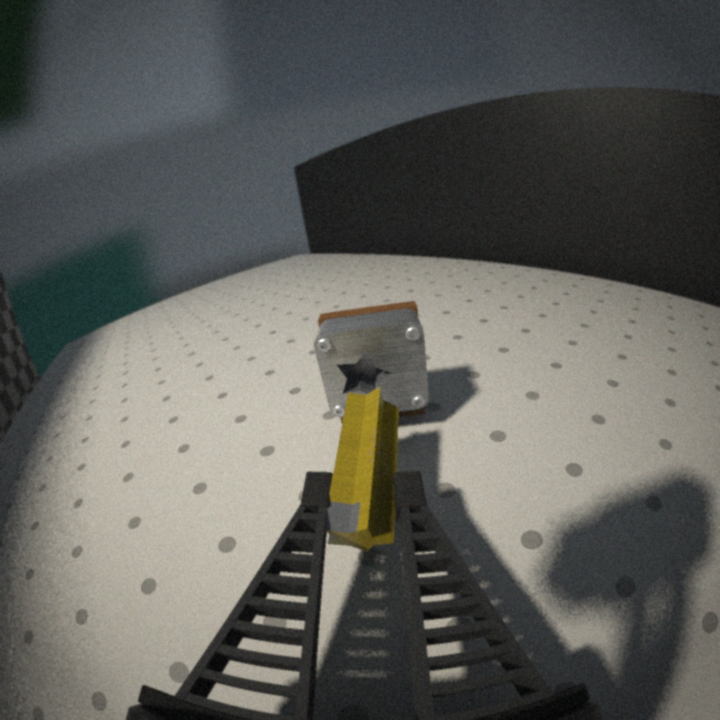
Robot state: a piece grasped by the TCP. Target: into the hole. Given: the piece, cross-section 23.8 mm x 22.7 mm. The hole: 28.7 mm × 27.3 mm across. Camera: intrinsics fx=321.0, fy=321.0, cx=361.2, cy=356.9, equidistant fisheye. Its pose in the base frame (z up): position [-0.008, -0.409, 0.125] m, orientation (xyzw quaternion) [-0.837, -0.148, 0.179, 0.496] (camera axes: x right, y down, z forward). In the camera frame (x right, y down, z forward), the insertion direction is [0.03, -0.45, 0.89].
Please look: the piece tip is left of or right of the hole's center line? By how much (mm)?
4.2 mm right

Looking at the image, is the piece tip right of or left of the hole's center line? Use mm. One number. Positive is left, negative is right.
-4.2
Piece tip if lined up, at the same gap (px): (361, 400)
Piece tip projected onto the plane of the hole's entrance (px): (371, 381)
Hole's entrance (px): (362, 376)

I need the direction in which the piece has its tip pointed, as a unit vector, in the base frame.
[-0.31, 0.94, 0.17]
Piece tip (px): (370, 405)

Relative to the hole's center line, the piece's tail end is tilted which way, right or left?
Left

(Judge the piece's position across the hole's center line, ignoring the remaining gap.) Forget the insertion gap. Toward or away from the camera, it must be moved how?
Toward the camera

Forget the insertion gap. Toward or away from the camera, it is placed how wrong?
Too far away from the camera
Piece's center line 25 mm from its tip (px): (366, 449)
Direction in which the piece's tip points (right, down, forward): [0.10, -0.61, 0.79]

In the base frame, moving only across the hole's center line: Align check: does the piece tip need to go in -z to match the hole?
No
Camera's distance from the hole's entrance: 16.2 cm

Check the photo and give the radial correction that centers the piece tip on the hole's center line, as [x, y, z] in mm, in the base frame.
[-3.4, -1.5, 3.3]

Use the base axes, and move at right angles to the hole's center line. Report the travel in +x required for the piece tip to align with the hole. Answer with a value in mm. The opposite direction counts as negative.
-3.4
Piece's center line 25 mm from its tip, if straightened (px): (370, 442)
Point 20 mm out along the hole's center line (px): (361, 399)

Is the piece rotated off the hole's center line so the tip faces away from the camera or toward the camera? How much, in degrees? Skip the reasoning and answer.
11 deg toward

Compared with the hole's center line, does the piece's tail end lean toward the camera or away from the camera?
Away

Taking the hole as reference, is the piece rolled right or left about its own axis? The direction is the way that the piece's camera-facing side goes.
Right

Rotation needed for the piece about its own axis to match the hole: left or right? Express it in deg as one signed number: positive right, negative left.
-9

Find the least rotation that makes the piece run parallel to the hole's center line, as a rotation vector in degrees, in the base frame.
[-9, -4, 6]
